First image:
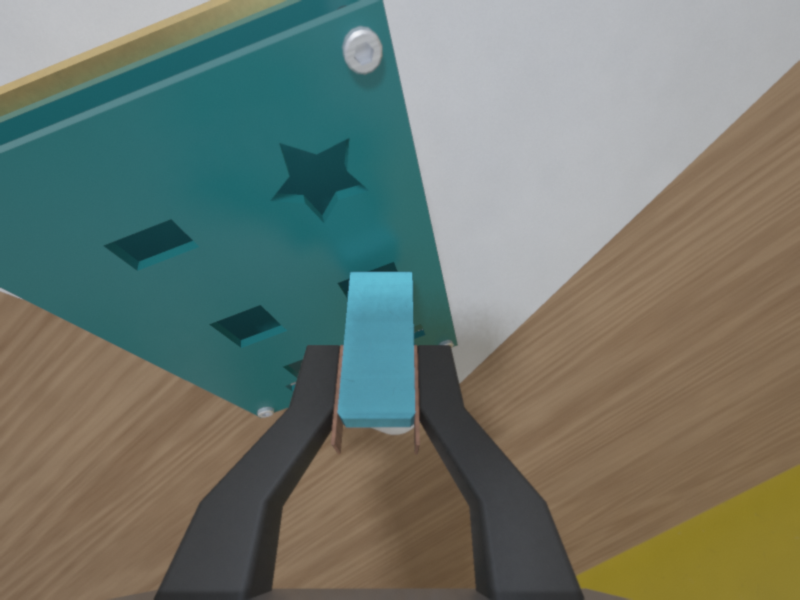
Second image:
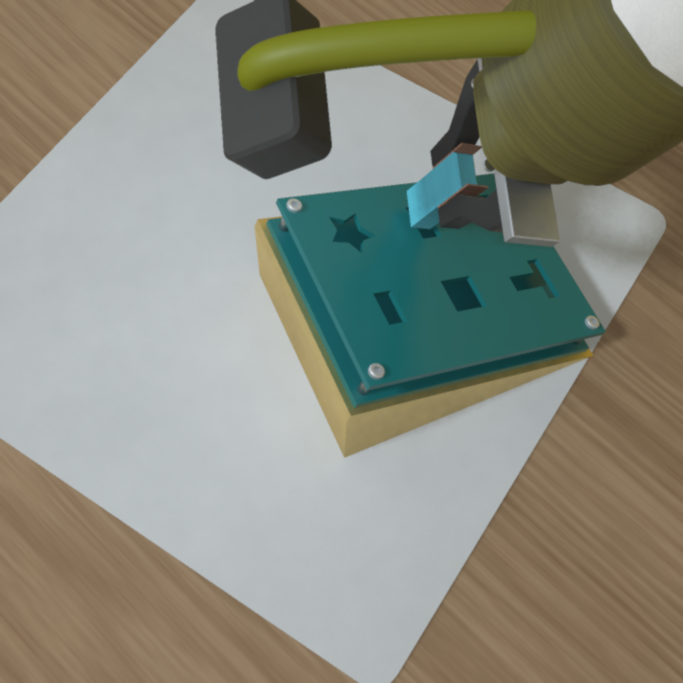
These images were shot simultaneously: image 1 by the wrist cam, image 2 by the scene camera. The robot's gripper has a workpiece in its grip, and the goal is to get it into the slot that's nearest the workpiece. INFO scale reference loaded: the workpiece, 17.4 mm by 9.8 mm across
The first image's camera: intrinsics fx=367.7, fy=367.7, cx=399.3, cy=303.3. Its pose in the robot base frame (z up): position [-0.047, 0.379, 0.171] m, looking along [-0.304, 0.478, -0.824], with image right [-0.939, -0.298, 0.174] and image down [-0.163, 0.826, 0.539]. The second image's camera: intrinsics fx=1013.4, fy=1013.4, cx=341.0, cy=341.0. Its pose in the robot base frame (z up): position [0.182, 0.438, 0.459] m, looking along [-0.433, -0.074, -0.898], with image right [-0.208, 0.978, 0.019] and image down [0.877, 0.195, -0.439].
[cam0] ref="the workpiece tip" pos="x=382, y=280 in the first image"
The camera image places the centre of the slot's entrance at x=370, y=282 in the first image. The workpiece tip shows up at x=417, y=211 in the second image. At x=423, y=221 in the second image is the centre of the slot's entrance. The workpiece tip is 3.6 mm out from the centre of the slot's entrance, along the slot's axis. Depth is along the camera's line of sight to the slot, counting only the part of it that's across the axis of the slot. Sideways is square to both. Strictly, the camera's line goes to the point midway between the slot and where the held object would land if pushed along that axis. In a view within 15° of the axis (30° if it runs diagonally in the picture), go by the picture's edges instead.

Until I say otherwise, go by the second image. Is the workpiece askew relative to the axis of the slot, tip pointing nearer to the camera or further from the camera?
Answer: further
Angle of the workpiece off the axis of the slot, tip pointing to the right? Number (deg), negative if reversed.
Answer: -12
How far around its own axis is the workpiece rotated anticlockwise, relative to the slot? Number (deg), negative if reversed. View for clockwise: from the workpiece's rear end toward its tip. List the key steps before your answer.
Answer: Across its tip, its midline runs from x=415, y=195 to x=419, y=226
Matched to the slot, that would run from x=412, y=195 to x=422, y=226
So it's rolled about 13° clockwise
Answer: -13
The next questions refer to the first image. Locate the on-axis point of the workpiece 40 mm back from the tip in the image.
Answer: x=377, y=416
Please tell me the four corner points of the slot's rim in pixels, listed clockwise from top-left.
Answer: x=337, y=283, x=393, y=261, x=401, y=281, x=349, y=301
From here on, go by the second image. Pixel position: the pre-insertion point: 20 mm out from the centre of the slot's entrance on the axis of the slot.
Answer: x=442, y=193
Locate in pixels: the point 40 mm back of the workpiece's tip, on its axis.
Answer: x=465, y=172
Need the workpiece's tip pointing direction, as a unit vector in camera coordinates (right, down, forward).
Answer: [-0.43, 0.29, 0.85]
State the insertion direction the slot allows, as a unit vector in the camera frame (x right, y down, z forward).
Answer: [-0.35, 0.54, 0.77]
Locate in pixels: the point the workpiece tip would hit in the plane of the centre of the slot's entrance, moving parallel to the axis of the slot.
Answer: x=414, y=216
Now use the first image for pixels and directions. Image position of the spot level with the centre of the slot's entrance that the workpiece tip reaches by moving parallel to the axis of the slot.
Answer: x=379, y=271
